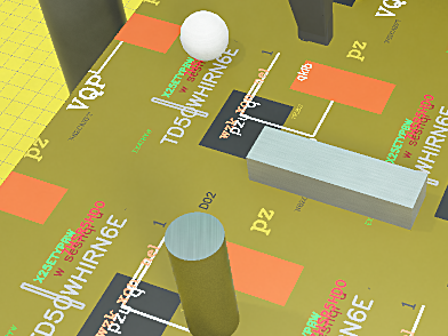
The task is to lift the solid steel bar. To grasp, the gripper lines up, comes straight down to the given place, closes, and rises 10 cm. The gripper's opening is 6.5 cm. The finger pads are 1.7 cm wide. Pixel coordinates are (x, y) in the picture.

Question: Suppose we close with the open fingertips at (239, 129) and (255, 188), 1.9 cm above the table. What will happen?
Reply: It slips out as the fingers close.
